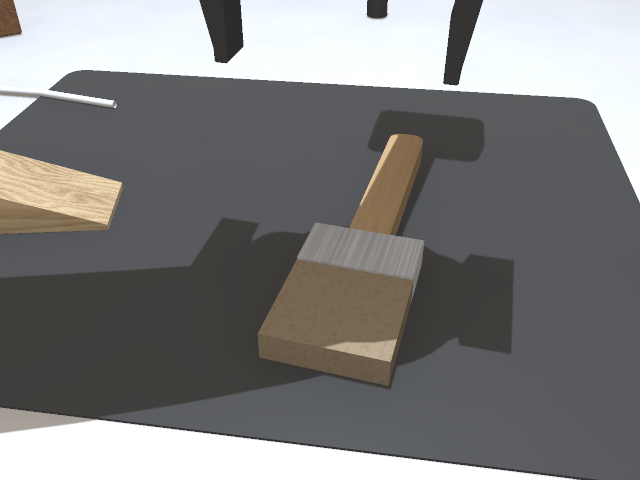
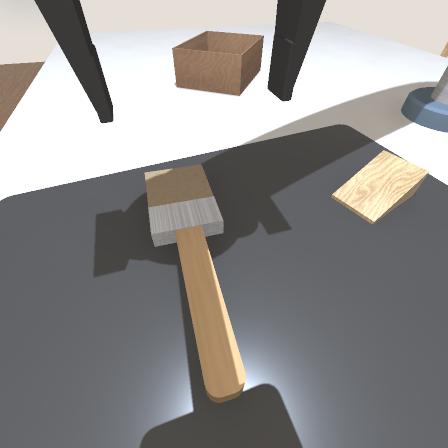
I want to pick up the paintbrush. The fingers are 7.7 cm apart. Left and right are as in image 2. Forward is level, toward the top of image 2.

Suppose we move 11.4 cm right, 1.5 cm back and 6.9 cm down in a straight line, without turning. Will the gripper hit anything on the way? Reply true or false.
false
